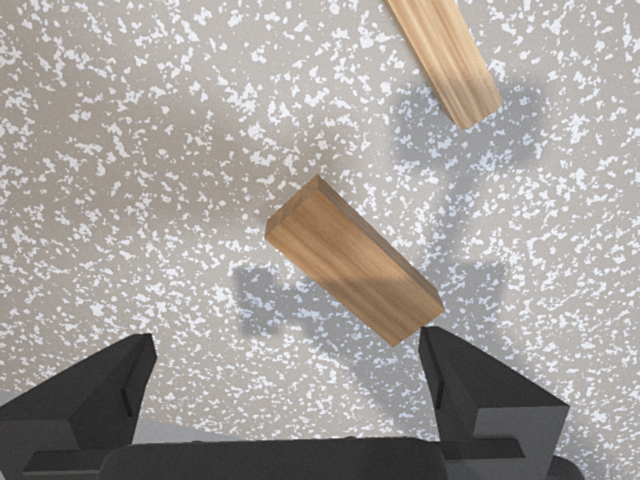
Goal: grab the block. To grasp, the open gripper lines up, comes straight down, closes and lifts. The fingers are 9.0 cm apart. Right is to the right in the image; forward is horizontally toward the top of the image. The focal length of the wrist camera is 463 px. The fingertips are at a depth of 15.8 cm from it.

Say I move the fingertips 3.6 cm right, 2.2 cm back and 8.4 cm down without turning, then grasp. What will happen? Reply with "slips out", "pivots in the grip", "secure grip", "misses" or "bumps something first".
secure grip

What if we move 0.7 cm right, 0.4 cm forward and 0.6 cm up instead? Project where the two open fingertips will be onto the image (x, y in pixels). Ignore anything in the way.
[170, 349] and [446, 342]

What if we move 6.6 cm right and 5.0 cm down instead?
[339, 264] and [543, 260]
